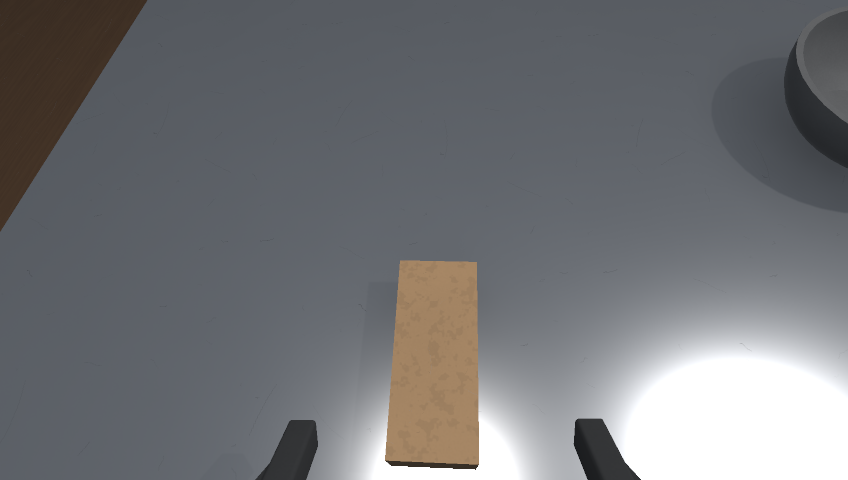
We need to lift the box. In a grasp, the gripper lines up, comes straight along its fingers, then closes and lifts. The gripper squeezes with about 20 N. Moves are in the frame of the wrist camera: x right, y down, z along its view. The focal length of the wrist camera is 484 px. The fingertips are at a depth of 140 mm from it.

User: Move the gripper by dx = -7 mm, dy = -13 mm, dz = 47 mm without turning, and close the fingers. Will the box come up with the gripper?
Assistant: Yes
